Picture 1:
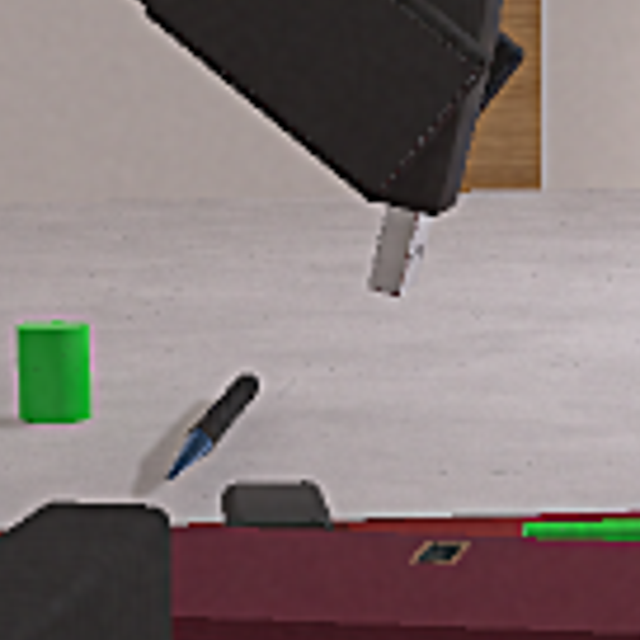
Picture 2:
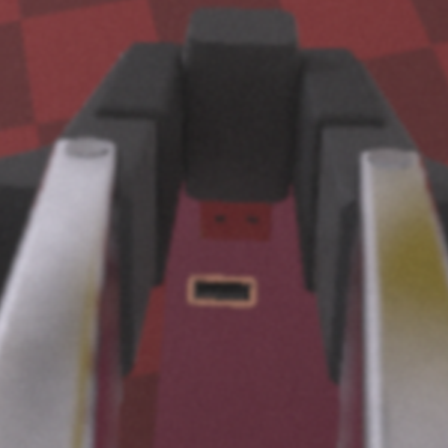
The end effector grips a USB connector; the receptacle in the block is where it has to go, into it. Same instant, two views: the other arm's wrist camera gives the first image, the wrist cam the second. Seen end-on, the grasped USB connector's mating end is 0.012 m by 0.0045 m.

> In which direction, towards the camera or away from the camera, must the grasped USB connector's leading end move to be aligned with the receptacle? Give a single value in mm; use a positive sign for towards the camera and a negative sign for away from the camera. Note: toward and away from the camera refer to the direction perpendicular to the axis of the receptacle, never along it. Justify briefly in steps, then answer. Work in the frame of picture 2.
Picture 2: tip at [235, 231], receptacle at [222, 290]
Picture 1: tip at [392, 287], receptacle at [440, 552]
Let g be the gap along the axis, d the offset away from picture 2's camera, and s the offset to the right in picture 2
s ≈ 2.6 mm
In picture 2 it looks 10.2 mm out along the axis: 0.42 g + 0.91 d - 0.01 s = 10.2
In picture 1 it looks 36.3 mm out along the axis: 0.97 g - 0.03 d - 0.22 s = 36.3
Solving: g = 37.8 mm, d = -6.2 mm
Final answer: -6.2
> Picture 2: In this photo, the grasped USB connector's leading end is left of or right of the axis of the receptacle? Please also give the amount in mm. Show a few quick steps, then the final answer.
Tip at [235, 231], receptacle at [222, 290]
Gap along the axis ≈ 37.6 mm
Pushed straight in, it lands at [234, 316]
Its miss has a component of 12.5 px right
Scale that way ≈ 4.85 px/mm
Offset = 12.5 / 4.85 = 2.6 mm
Final answer: Right, 2.6 mm
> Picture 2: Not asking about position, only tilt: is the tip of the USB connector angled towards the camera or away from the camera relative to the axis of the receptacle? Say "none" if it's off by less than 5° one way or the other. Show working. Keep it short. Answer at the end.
If it were straight, the USB connector would be seen about 28° from end-on
It's seen about 42° from end-on
Its upper end leans 42 - 28 = 14° away from the camera, so its tip points towards the camera
Final answer: Towards
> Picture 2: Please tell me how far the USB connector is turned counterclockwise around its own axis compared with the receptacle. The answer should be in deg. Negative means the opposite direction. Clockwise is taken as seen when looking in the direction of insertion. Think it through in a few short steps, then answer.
Across its tip, its midline runs from [201, 230] to [270, 232]
Matched to the receptacle, that would run from [201, 230] to [270, 233]
So it's rolled about 1° counterclockwise
Final answer: +1
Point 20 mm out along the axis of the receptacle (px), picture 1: [439, 412]
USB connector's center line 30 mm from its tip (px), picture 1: [443, 73]
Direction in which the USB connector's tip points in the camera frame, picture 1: [-0.26, 0.94, 0.22]
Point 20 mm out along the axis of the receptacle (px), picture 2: [221, 247]
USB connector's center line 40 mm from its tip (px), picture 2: [242, 47]
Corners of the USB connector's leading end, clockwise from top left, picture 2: [201, 221], [270, 223], [270, 242], [200, 240]
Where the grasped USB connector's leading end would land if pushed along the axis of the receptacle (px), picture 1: [395, 555]
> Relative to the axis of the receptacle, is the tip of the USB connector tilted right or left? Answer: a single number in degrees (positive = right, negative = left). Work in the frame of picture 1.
-14
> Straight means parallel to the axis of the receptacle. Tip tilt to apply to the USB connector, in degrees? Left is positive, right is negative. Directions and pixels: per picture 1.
-14°
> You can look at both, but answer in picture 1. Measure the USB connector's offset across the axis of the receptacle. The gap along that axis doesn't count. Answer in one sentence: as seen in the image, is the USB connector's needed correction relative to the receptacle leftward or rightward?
Its needed correction is rightward.
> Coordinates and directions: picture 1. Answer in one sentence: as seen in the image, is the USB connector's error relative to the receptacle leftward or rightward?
Its error is leftward.
